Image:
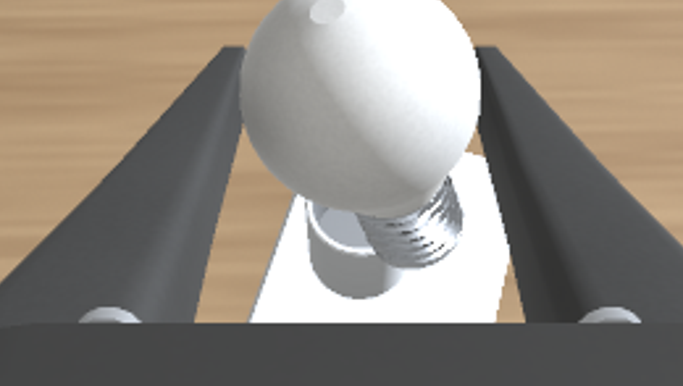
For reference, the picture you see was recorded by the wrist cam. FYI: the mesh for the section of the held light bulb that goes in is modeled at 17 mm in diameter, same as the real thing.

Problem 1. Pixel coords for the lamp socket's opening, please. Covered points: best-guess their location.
(360, 202)

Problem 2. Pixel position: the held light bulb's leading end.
(415, 227)

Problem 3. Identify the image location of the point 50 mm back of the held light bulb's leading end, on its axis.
(336, 32)

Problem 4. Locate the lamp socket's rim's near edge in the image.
(356, 248)

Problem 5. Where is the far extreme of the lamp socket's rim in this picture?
(365, 158)

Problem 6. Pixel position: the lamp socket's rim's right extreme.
(409, 206)

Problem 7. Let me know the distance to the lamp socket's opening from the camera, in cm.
18.2 cm

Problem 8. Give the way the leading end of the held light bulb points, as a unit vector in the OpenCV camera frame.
[0.25, 0.64, 0.72]

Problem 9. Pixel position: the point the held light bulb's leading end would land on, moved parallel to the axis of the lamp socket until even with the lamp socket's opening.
(413, 246)

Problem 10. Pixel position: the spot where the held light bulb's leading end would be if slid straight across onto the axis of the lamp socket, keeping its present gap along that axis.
(361, 181)

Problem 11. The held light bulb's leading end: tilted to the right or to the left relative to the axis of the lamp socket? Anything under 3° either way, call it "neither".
right

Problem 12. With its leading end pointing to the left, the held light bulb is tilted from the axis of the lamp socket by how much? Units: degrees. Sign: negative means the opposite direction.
-16

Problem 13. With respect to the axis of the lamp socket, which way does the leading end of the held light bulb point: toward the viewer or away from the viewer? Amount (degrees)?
toward, 7°

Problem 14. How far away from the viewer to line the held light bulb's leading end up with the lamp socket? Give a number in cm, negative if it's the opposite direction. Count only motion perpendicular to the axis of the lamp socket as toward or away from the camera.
0.77

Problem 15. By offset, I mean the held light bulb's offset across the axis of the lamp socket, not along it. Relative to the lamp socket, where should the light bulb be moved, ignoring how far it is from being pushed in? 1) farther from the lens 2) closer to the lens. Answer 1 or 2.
1
